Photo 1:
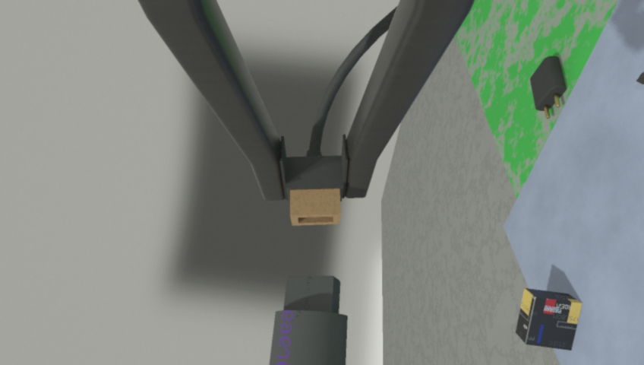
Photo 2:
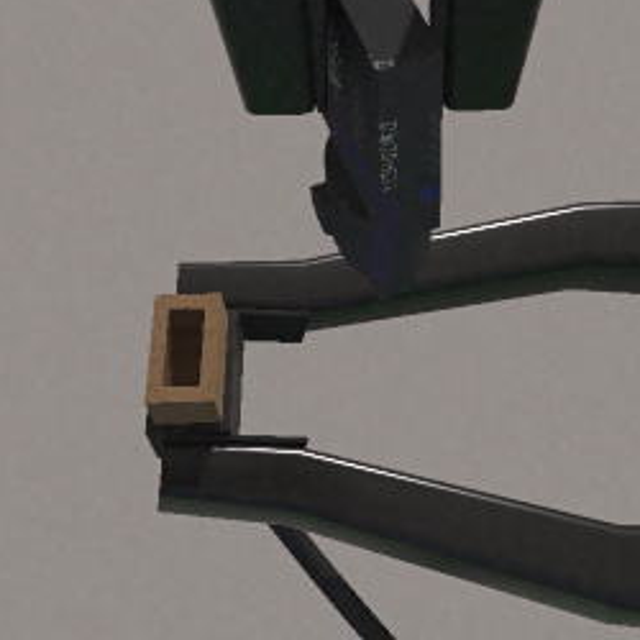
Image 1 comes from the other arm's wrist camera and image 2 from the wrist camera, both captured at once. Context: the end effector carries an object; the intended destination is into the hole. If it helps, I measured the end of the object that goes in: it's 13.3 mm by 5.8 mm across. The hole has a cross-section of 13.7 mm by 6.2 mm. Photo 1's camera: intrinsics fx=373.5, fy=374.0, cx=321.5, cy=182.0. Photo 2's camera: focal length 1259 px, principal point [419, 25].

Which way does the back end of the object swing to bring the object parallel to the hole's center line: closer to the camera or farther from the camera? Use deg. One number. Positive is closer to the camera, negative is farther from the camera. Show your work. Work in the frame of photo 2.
If it were straight, the object would be seen about 26° from end-on
It's seen about 32° from end-on
Its back end leans 32 - 26 = 6° farther from the camera, so its tip points closer to the camera
Answer: 6
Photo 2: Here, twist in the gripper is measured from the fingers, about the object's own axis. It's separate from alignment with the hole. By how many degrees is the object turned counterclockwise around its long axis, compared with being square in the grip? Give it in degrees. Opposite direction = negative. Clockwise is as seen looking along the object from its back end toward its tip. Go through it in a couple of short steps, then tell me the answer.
Across its tip, its midline runs from [364, 266] to [398, 254]
Square in the fingers, that would run from [363, 261] to [399, 260]
So it's rolled about 21° counterclockwise
Answer: 21
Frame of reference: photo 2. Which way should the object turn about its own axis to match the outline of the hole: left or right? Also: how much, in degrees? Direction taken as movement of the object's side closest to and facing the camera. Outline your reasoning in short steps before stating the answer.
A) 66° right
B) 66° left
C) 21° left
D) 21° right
Across its tip, its midline runs from [364, 266] to [398, 254]
Matched to the hole, that would run from [363, 261] to [399, 260]
So it's rolled about 21° right
Answer: C
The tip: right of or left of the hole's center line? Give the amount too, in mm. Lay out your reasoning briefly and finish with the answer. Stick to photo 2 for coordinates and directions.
Tip at [381, 260], hole at [183, 346]
Gap along the axis ≈ 28.8 mm
Pushed straight in, it lands at [383, 335]
Its miss has a component of 198.3 px right
Scale that way ≈ 6.01 px/mm
Offset = 198.3 / 6.01 = 33.0 mm
Answer: right, 33.0 mm
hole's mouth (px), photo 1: [315, 219]
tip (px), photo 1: [313, 277]
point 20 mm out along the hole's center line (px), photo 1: [317, 272]
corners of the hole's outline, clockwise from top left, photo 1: [297, 217], [333, 216], [333, 222], [298, 223]
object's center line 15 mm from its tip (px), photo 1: [309, 338]
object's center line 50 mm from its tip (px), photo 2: [373, 40]
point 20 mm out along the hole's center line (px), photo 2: [165, 297]
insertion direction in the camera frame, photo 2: [-0.01, 0.59, 0.81]
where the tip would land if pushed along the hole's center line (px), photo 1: [311, 181]
